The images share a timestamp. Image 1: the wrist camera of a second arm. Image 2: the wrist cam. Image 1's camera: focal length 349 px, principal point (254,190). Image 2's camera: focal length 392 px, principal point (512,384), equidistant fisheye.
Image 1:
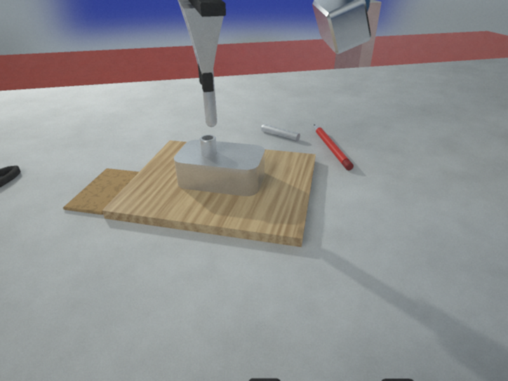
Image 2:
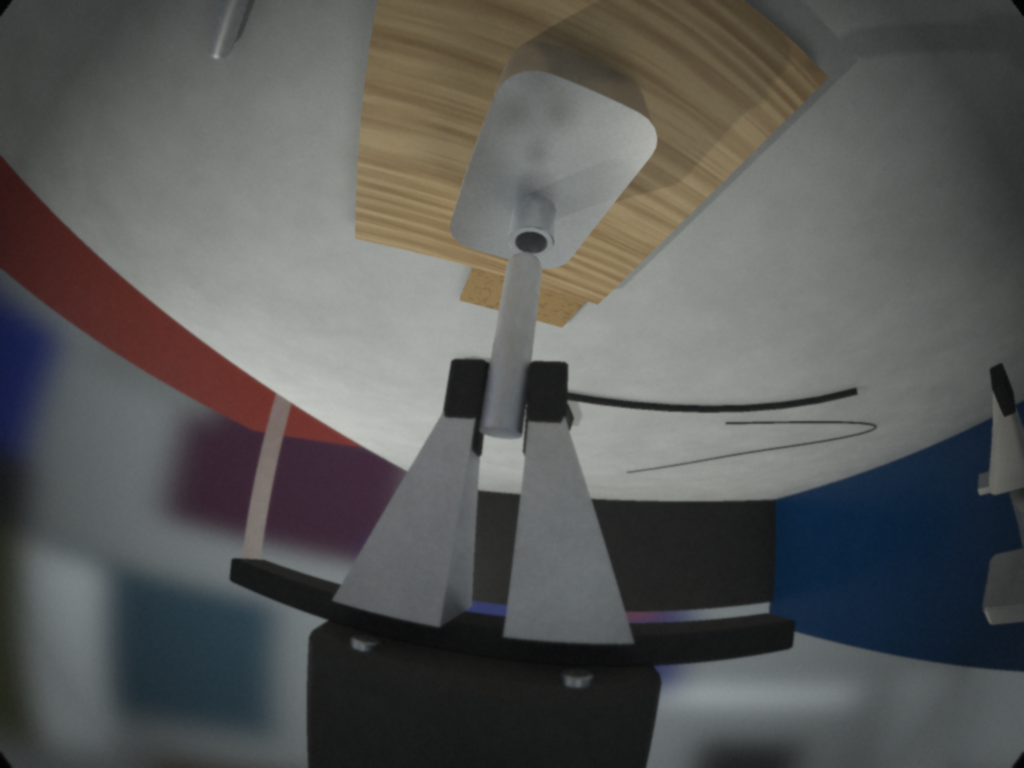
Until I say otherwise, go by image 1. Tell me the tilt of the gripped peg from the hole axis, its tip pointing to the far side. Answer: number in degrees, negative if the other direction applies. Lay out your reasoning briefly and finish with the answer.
If it were straight, the gripped peg would be seen about 67° from end-on
It's seen about 68° from end-on
Its back end leans 68 - 67 = 1° to the far side, so its tip points to the near side
=> -1
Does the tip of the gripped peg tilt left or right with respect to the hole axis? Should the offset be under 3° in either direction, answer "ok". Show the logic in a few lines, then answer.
Tip at (211,126)
20 mm back along its center line: (209,99)
If it were straight, that would be at (209,100)
The difference has a component of 0.1 px left
At about 1.43 px/mm, that's 0.1 / 1.43 = 0.1 mm
Its back end leans asin(0.1 / 20) = 0° that way
=> ok
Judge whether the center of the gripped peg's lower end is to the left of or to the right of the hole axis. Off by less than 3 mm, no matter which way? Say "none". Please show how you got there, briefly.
Tip at (211,126), hole at (207,137)
Gap along the axis ≈ 8.3 mm
Pushed straight in, it lands at (212,137)
Its miss has a component of 5.0 px right
Scale that way ≈ 1.35 px/mm
Offset = 5.0 / 1.35 = 3.7 mm
=> right
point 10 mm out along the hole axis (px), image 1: (206,125)
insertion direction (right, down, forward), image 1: [0.01, 0.83, 0.56]
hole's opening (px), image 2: (531,242)
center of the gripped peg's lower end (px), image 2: (526,256)
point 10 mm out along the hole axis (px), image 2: (528,271)
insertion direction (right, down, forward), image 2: [0.10, -0.92, 0.38]
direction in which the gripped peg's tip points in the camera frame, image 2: [0.13, -0.92, 0.37]
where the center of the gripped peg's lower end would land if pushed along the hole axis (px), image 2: (528,232)
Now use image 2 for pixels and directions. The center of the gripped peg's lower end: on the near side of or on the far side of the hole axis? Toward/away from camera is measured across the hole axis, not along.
near side
